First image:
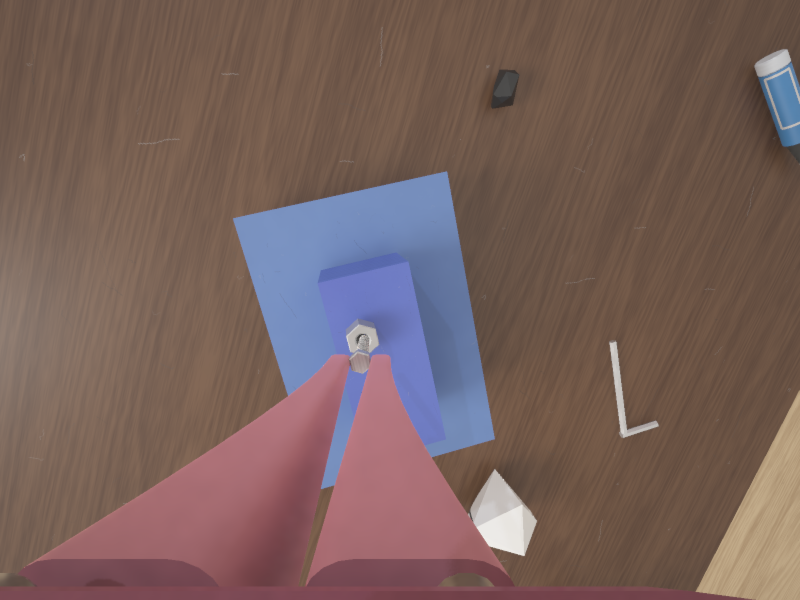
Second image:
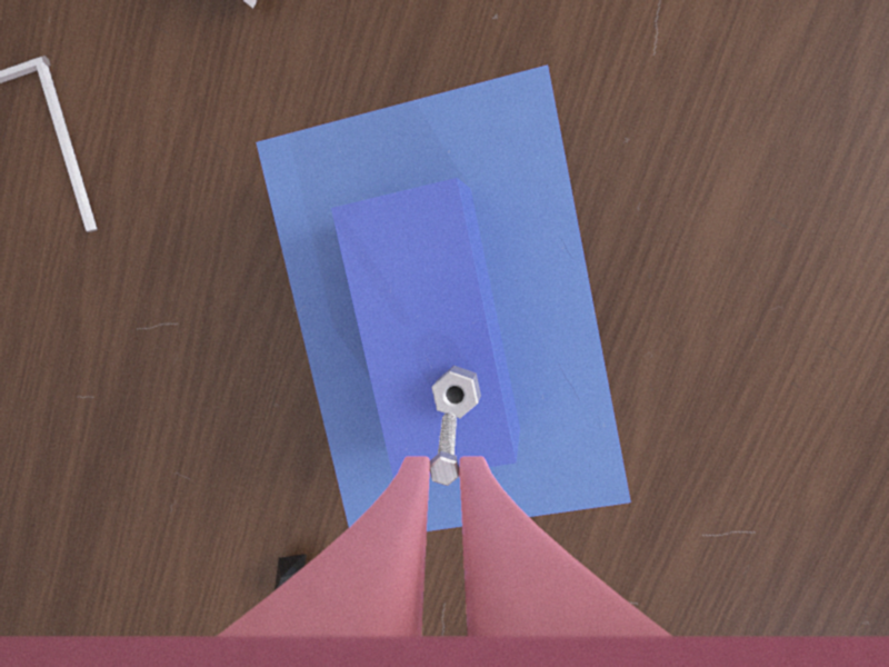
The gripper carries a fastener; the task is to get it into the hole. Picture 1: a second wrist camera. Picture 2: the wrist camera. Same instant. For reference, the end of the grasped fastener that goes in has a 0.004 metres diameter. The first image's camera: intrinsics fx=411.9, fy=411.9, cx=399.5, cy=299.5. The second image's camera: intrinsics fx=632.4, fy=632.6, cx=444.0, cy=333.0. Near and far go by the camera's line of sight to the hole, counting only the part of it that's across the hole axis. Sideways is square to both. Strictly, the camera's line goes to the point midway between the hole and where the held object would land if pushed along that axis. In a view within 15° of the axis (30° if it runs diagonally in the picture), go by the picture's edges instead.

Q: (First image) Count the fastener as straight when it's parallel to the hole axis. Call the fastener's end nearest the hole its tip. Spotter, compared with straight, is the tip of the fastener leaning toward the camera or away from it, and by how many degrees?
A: Away from the camera, 6°
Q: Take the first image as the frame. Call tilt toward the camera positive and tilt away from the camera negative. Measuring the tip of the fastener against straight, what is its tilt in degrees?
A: -6°
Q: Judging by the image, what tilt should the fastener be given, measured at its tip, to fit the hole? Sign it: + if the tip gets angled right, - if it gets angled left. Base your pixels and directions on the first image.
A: -5°
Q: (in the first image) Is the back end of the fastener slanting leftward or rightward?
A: It slants leftward.
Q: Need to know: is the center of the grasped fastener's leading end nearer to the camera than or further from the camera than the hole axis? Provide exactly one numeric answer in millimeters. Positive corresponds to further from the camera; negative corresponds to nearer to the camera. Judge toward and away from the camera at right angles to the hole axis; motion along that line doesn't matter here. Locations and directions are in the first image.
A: -3.9
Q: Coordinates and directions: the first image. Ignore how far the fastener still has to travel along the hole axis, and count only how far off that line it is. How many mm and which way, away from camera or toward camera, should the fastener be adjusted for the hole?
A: 3.9 mm away from the camera.
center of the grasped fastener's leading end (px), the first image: (364, 339)
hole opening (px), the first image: (363, 340)
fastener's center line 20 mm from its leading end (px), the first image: (362, 352)
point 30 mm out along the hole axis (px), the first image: (368, 368)
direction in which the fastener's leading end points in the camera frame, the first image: [-0.04, -0.12, 0.99]
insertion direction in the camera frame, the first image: [-0.15, -0.22, 0.96]
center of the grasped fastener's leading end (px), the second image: (449, 419)
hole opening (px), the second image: (454, 395)
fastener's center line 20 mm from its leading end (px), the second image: (446, 449)
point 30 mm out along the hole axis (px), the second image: (437, 424)
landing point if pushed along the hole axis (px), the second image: (454, 408)
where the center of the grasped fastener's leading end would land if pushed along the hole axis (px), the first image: (362, 331)
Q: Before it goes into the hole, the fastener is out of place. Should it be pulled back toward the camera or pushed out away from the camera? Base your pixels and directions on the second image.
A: Pulled back
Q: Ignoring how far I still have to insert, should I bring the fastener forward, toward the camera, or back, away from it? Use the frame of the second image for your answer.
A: I should bring it forward.
